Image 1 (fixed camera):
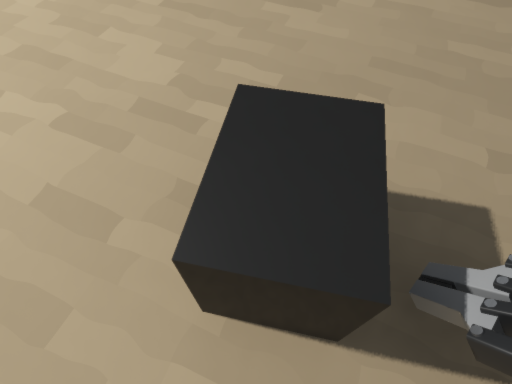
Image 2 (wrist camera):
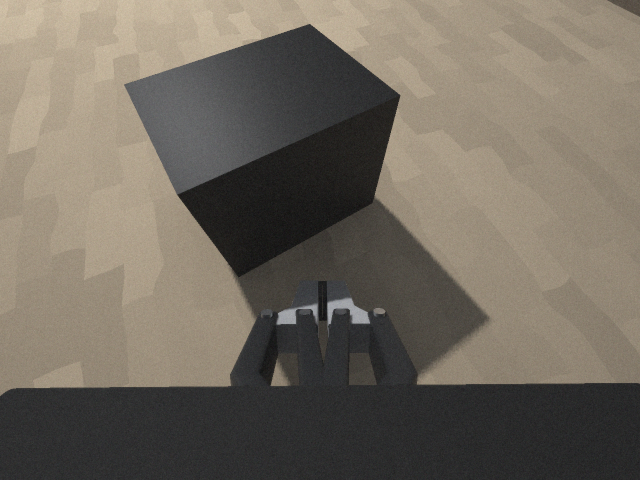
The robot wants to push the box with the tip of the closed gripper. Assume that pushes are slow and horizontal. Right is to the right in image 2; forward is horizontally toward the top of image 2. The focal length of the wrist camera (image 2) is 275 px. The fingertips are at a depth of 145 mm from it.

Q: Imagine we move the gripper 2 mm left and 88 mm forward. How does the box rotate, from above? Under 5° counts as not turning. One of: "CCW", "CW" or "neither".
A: CCW

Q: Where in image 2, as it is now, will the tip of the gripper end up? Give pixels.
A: [318, 167]

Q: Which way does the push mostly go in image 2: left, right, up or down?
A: up

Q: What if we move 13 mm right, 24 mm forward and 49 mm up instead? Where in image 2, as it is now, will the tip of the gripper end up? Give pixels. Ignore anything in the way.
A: [353, 198]

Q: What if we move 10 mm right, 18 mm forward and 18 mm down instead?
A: [338, 272]

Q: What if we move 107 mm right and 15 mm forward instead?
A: [517, 264]

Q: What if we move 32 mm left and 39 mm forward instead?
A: [269, 228]
